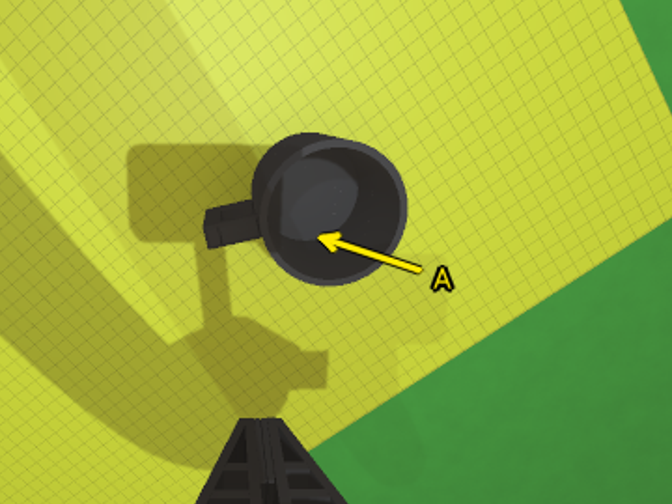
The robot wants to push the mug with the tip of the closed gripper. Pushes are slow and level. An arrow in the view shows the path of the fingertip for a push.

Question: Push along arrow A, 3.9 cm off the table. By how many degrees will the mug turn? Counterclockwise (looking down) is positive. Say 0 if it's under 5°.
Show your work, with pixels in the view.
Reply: The push goes from [419, 270] to [321, 237].
In the view, it goes mostly left.
The center of mass is at [305, 202].
The push's line passes below the center of mass.
Pushing left, below the center of mass, turns it clockwise.
Answer: -26
